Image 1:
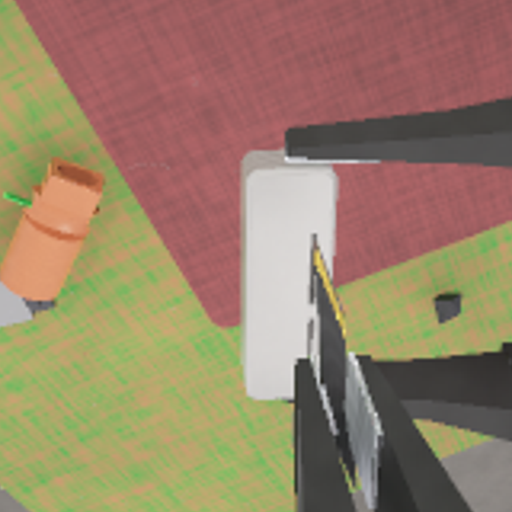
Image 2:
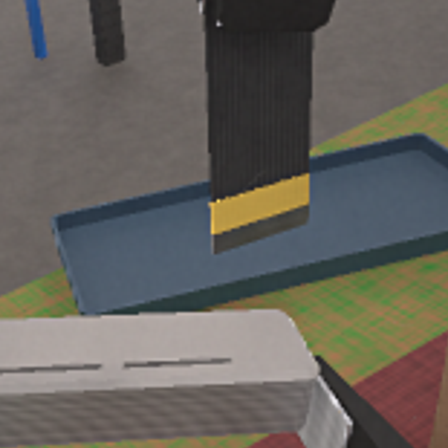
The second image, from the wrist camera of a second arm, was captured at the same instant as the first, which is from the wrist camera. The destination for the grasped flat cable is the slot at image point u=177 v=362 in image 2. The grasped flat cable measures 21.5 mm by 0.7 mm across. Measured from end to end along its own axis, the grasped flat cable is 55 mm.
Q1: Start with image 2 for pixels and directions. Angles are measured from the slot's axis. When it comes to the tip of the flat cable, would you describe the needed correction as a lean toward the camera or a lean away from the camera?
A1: Away
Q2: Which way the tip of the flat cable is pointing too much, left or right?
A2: It points too much to the right.
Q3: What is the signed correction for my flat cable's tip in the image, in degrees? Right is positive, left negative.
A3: -9.6°
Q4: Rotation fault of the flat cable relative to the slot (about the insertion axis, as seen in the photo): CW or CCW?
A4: CCW
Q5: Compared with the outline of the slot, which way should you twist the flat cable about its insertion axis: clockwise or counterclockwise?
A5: Twist it clockwise.
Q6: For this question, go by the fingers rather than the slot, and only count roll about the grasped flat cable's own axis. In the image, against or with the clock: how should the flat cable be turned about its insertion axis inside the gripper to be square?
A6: with the clock
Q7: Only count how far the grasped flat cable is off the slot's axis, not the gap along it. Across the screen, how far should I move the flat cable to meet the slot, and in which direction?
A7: 12 mm to the left
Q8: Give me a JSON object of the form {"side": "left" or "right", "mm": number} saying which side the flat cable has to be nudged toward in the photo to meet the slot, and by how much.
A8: {"side": "left", "mm": 12}
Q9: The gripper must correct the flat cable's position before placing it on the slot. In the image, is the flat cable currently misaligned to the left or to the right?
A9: To the right
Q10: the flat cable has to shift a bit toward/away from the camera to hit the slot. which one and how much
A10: toward, 6 mm
